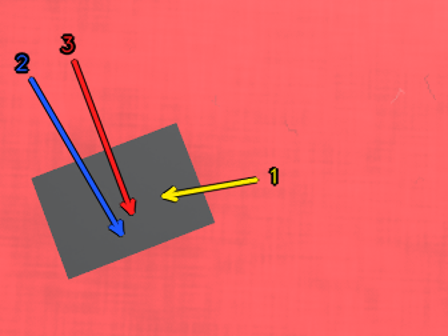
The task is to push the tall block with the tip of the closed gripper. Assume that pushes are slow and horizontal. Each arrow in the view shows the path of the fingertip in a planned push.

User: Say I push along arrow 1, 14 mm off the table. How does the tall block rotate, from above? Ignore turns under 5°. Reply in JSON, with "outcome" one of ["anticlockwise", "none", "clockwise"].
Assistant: {"outcome": "none"}
